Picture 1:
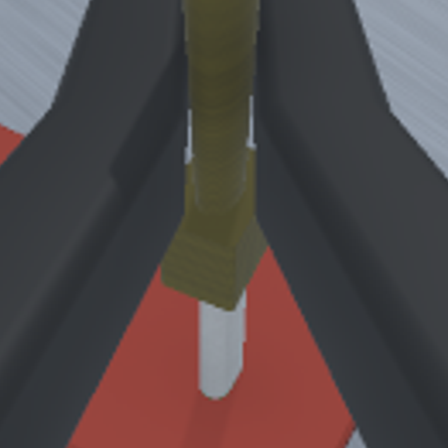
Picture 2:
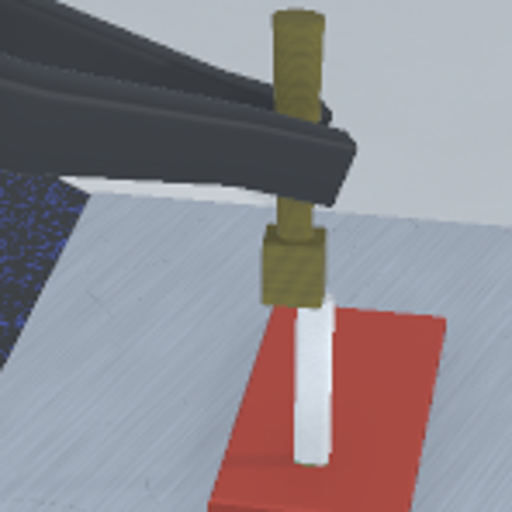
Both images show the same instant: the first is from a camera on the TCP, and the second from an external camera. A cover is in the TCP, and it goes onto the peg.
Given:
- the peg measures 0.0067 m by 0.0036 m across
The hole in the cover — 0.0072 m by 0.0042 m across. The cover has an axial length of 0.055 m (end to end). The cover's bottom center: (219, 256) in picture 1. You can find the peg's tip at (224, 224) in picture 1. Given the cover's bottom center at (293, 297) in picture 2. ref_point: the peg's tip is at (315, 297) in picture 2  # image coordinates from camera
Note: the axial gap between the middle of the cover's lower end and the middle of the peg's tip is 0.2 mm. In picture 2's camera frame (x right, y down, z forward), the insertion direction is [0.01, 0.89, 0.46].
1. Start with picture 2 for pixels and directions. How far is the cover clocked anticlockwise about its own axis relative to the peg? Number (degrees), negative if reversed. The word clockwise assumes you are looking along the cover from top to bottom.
2

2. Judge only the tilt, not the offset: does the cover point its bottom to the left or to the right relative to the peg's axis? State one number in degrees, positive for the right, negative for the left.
0

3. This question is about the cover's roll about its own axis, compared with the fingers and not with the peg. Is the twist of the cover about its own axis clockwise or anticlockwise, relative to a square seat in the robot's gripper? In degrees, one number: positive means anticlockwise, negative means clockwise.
-24

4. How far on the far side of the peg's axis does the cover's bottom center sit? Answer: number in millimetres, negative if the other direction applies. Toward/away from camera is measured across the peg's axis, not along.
-0.7

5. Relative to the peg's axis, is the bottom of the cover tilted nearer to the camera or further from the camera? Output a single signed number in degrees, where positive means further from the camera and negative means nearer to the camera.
0

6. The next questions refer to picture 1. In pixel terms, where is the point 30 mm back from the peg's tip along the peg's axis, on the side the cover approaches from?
(229, 42)

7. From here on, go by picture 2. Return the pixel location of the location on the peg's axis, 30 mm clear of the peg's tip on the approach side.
(319, 147)

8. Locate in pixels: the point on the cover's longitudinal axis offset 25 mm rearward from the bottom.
(295, 173)

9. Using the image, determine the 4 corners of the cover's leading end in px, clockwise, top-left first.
(266, 285), (326, 289), (321, 310), (261, 305)

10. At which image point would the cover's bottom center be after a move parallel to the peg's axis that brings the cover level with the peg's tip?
(293, 298)

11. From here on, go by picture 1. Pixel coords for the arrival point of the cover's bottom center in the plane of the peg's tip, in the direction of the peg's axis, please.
(219, 257)
